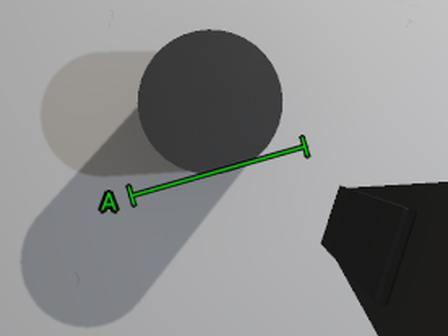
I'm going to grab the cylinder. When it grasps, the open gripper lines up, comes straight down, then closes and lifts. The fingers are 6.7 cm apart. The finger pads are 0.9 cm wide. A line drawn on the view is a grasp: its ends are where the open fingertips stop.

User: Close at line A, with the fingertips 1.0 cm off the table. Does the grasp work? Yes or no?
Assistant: No
